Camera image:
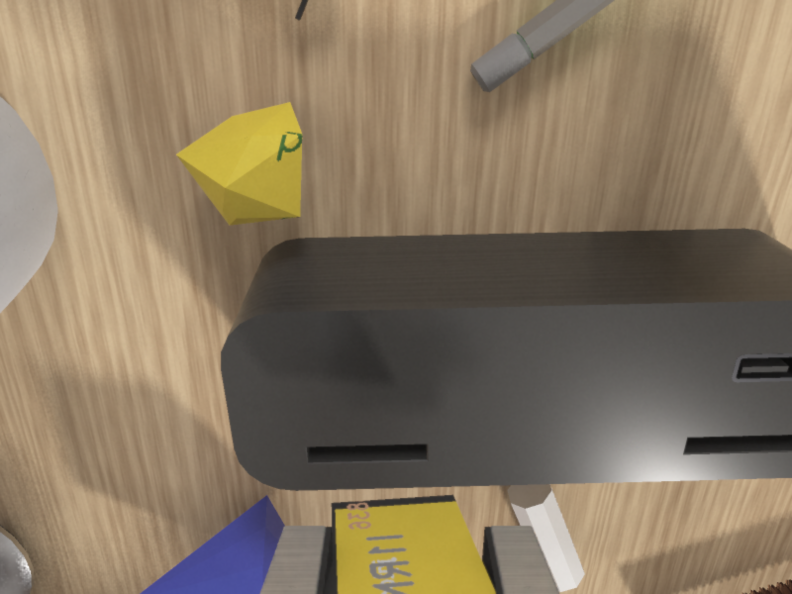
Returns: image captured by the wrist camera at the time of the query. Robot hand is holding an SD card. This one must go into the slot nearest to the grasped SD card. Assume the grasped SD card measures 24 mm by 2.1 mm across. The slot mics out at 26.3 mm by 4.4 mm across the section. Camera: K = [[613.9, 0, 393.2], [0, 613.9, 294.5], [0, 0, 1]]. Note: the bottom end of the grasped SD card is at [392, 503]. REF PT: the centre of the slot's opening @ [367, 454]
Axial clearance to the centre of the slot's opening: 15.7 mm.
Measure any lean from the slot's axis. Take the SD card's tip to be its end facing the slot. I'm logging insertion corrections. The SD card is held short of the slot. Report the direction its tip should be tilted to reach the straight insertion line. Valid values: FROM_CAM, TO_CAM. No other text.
TO_CAM

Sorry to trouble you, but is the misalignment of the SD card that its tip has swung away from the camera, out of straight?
Yes

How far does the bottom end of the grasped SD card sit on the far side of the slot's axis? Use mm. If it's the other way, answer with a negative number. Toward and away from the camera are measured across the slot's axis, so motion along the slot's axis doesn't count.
-1.2

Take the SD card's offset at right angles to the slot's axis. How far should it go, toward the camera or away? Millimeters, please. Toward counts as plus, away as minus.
-1.2 mm

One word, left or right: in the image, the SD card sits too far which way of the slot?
right

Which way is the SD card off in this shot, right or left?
It's off to the right.

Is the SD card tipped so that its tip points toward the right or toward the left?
Its tip points toward the left.

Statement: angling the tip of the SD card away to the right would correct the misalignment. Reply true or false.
true

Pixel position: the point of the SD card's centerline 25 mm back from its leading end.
[410, 581]

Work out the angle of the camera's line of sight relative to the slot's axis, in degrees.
41°

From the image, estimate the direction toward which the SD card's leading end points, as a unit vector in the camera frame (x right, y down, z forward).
[-0.11, -0.15, 0.98]

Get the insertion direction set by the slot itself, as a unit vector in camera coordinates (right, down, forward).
[-0.02, -0.44, 0.90]

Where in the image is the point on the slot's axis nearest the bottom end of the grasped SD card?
[365, 507]

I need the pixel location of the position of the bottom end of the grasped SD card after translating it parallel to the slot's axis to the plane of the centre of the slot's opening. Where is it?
[391, 449]
